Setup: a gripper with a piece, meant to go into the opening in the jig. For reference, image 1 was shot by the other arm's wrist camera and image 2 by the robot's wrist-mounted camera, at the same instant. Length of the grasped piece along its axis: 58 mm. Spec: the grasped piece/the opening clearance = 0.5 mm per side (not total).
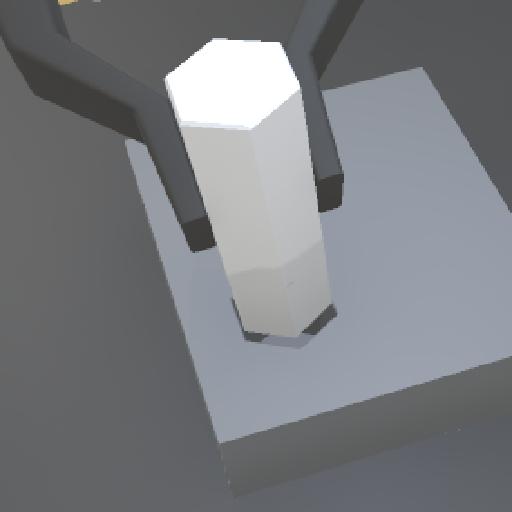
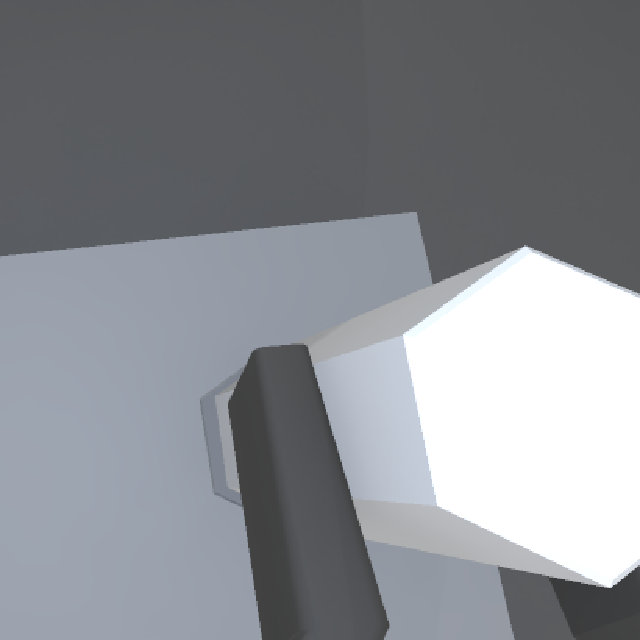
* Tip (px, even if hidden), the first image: (281, 298)
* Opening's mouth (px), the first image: (283, 305)
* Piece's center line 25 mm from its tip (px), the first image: (263, 220)
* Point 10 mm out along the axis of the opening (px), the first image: (280, 276)
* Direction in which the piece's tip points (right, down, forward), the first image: [0.11, 0.46, 0.88]
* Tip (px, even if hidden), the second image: (296, 435)
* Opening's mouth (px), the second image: (288, 438)
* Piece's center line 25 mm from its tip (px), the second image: (374, 427)
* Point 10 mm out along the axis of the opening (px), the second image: (306, 437)
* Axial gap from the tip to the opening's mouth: 3 mm
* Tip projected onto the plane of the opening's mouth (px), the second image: (290, 436)
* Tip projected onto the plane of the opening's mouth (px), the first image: (282, 307)
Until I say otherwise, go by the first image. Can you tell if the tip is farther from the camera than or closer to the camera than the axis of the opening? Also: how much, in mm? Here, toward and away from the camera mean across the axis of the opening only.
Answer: 0 mm
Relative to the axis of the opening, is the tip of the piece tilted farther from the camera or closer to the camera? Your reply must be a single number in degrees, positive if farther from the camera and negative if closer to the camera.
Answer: +1
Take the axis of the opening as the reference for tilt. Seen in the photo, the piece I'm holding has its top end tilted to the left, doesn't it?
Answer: Yes
